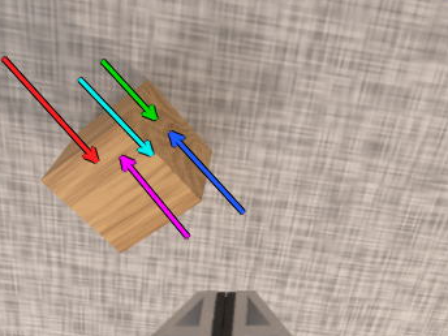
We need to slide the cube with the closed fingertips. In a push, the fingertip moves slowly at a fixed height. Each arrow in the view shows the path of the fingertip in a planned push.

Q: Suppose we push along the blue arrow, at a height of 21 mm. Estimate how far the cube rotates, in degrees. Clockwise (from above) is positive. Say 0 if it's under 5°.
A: -41
